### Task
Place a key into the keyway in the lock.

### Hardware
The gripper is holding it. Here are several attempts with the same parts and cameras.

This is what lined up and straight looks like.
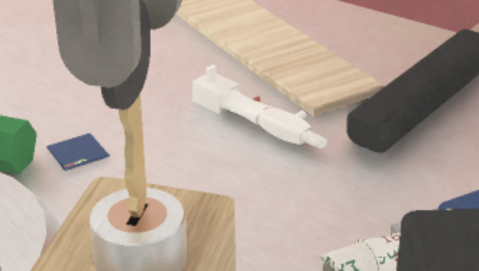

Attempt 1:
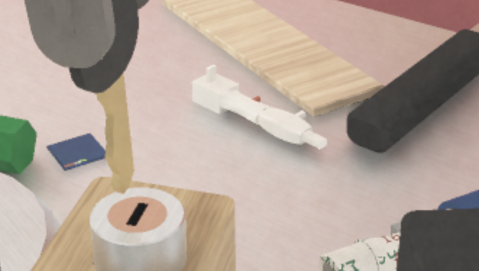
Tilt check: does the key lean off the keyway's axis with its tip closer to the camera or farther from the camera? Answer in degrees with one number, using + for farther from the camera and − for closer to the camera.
6
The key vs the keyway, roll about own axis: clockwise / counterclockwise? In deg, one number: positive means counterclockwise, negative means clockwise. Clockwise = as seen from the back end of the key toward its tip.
-10
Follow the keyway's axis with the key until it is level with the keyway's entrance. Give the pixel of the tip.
[124, 213]
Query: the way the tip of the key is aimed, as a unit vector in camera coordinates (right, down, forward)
[0.06, 0.84, 0.54]
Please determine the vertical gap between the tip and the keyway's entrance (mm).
7.2 mm

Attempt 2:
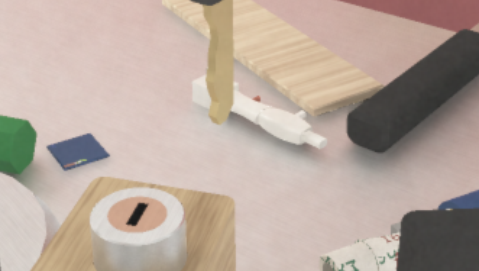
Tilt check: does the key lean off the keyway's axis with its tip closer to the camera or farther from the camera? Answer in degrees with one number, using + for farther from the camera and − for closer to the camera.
2
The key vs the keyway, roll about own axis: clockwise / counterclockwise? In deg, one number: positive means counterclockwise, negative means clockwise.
-18
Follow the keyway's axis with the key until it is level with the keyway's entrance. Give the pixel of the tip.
[221, 211]
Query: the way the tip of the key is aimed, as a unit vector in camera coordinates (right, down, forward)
[0.03, 0.87, 0.49]
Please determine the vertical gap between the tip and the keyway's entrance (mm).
26.1 mm

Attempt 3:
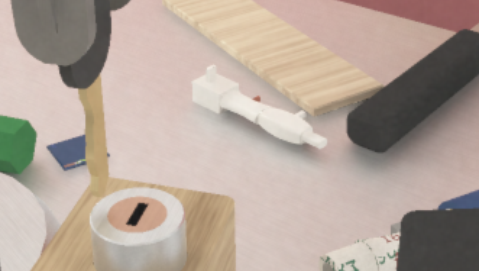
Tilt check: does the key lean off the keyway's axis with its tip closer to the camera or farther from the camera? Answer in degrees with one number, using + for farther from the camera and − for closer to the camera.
0
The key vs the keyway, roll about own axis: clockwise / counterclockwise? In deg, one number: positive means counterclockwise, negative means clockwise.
0
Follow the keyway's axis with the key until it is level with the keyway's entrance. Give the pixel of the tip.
[100, 205]
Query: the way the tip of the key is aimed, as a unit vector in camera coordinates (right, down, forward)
[0.04, 0.89, 0.45]
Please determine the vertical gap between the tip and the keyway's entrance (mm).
3.5 mm

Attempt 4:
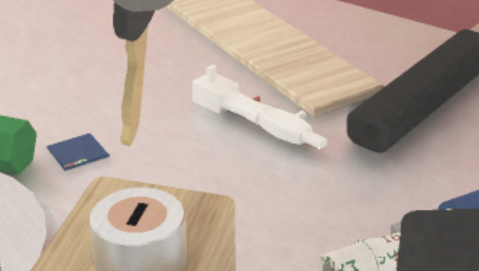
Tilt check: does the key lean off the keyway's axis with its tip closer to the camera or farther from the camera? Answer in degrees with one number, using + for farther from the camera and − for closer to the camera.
7
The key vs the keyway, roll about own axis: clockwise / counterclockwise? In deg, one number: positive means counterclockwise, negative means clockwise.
-1
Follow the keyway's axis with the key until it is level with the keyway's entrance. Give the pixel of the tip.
[132, 206]
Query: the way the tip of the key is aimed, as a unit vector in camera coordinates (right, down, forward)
[-0.09, 0.83, 0.55]
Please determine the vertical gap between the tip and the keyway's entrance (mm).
19.0 mm
